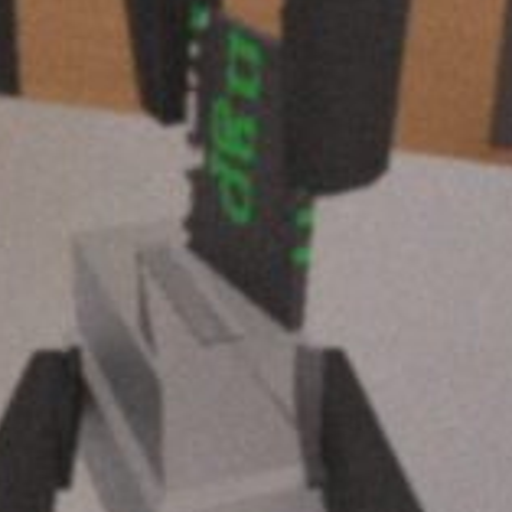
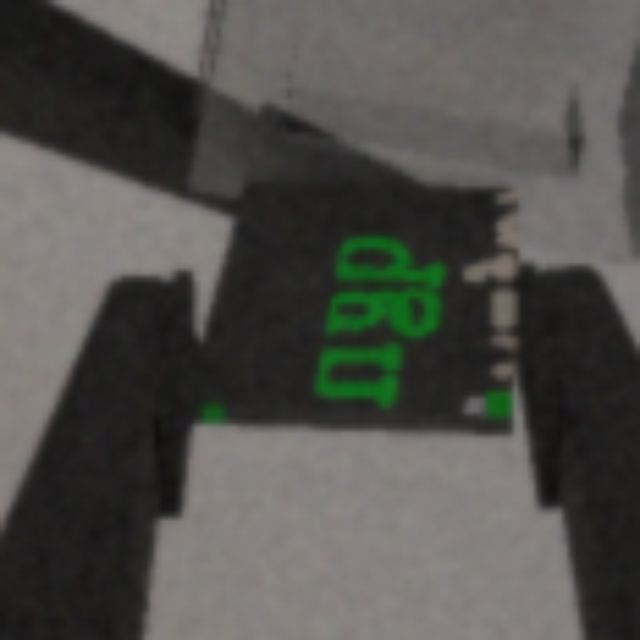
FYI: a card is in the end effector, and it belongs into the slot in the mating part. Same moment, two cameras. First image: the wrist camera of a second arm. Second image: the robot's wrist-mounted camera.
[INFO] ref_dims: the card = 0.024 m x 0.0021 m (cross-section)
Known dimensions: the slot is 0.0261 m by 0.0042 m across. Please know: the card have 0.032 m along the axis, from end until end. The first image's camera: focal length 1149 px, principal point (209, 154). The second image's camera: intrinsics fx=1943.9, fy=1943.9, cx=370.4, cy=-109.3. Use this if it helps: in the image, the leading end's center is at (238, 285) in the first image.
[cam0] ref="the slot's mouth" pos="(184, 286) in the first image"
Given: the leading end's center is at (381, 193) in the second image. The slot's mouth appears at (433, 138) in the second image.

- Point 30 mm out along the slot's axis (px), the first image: (181, 49)
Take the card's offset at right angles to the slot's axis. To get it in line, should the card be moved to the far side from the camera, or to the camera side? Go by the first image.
To the far side from the camera, 1.3 mm.
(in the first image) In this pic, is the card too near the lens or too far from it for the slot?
Too near
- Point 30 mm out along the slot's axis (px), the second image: (434, 330)
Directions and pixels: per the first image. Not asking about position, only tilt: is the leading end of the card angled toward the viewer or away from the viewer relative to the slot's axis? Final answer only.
Away
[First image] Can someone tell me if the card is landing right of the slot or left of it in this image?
It's landing right of it.
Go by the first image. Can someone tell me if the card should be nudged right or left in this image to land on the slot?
It should be nudged left.
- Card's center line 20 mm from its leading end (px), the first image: (248, 132)
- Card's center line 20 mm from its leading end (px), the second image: (361, 324)
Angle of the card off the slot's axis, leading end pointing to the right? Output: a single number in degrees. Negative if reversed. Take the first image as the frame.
-3
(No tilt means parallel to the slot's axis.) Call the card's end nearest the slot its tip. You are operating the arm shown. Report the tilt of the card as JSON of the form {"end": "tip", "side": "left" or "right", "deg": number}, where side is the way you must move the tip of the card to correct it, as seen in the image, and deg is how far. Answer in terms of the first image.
{"end": "tip", "side": "right", "deg": 3}
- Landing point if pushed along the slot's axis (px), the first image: (238, 291)
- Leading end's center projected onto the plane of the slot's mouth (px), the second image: (382, 189)
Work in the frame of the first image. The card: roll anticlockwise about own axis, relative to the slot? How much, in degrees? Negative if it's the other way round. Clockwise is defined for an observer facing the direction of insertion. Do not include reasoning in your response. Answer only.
+11
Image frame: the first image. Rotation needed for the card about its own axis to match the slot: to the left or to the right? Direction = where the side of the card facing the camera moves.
Left
